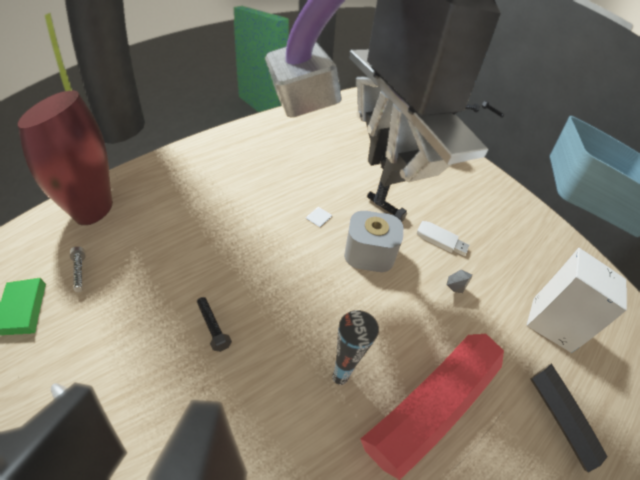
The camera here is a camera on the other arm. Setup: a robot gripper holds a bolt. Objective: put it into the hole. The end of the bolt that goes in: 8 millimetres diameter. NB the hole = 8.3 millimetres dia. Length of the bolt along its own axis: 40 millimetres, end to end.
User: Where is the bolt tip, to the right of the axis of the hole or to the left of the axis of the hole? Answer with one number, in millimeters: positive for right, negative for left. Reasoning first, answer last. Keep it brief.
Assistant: Tip at (379, 201), hole at (376, 225)
Gap along the axis ≈ 25.2 mm
Pushed straight in, it lands at (373, 226)
Its miss has a component of 3.5 px left
Scale that way ≈ 1.34 px/mm
Offset = 3.5 / 1.34 = 2.6 mm
Answer: -2.6

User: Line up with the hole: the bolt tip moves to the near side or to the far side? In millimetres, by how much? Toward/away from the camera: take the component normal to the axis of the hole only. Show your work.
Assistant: Tip at (379, 201), hole at (376, 225)
Gap along the axis ≈ 25.2 mm
Pushed straight in, it lands at (373, 226)
Its miss has a component of 2.3 px to the near side
Scale that way ≈ 0.96 px/mm
Offset = 2.3 / 0.96 = 2.4 mm
Answer: far side, 2.4 mm

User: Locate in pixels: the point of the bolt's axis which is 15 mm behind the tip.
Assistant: (383, 187)

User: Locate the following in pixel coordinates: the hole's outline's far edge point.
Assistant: (377, 221)

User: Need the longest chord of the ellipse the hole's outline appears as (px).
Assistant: 11 px

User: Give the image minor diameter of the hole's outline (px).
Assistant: 8 px

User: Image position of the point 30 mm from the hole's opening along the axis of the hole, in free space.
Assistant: (384, 195)

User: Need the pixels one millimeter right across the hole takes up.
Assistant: 1.3

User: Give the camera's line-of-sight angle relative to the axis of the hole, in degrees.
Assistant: 45 degrees

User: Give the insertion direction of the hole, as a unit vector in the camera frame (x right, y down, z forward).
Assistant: [-0.06, 0.65, 0.76]

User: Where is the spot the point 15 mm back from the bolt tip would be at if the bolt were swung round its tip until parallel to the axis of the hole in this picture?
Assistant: (383, 185)
